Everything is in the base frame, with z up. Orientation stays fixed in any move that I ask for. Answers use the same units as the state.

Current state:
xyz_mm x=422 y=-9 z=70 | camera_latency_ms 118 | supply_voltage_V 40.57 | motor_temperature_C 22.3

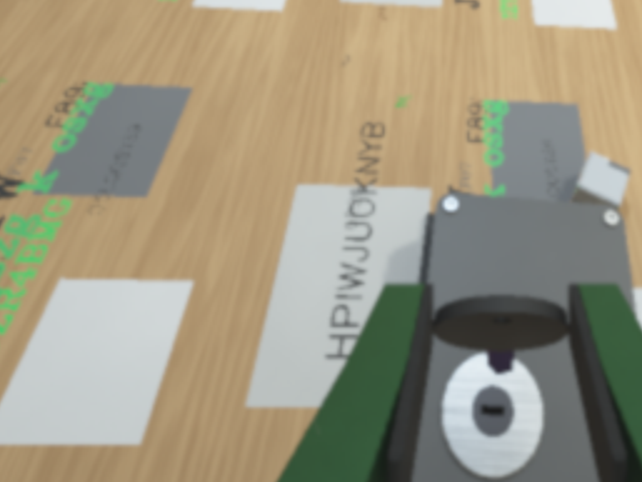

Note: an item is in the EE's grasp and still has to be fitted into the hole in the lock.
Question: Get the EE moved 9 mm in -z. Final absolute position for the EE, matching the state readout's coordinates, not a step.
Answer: x=422 y=-9 z=61
